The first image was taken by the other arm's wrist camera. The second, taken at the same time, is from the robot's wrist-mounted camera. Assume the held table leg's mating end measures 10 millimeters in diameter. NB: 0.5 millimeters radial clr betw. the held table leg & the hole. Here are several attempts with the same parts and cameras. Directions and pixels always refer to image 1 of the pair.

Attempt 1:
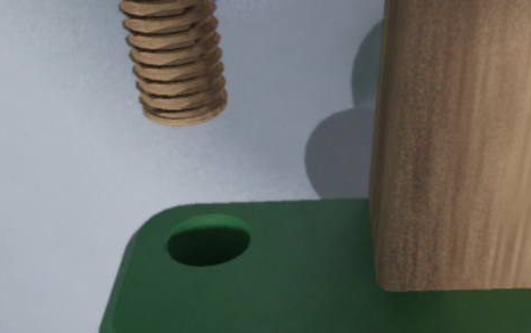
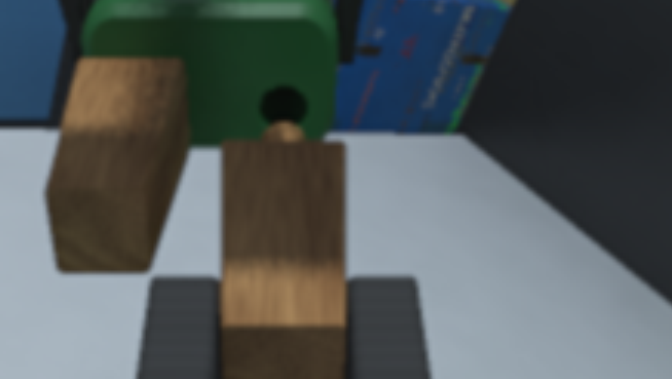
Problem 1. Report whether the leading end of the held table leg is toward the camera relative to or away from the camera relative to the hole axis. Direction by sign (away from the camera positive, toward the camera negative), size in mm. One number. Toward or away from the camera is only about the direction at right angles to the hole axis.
0.0

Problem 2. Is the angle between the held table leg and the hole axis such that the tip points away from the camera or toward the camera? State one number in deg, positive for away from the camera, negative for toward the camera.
0

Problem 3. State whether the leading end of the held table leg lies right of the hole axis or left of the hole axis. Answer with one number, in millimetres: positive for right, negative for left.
0.0

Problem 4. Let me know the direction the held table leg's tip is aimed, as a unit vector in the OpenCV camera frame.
[0.04, 0.71, 0.70]

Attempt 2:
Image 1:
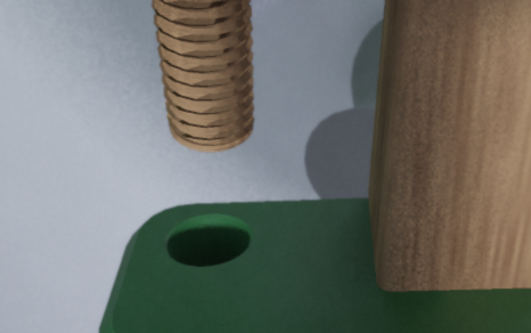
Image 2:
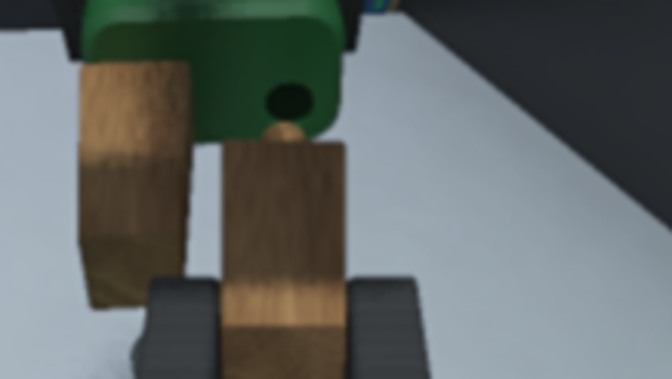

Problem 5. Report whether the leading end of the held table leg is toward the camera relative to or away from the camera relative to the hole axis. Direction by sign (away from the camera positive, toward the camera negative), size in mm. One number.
-0.7

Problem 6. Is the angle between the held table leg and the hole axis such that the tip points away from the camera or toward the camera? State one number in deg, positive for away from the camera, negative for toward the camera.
9

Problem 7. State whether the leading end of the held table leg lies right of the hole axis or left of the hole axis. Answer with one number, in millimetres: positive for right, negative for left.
2.6

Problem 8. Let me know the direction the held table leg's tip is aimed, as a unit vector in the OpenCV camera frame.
[-0.04, 0.61, 0.79]
